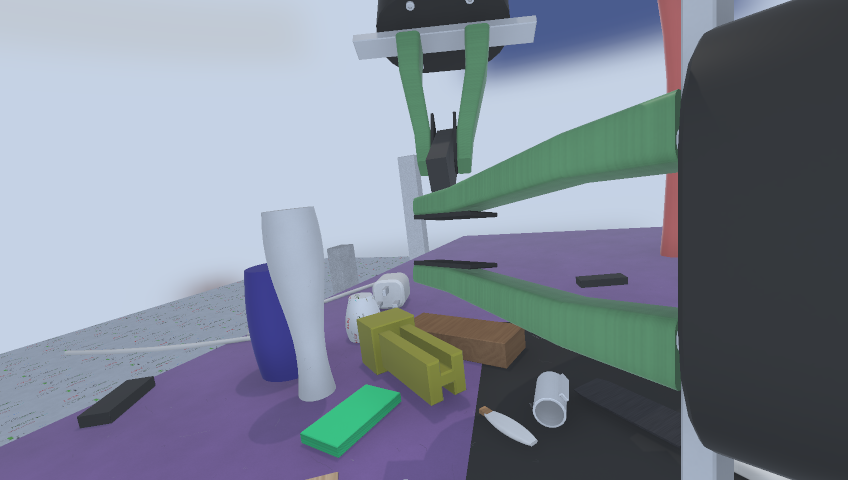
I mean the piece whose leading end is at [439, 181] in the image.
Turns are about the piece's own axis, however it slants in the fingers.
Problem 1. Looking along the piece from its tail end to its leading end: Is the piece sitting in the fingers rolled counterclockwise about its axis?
No
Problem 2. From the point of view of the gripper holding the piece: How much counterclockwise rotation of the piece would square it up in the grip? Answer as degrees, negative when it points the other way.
5
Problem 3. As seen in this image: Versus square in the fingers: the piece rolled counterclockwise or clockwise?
Counterclockwise
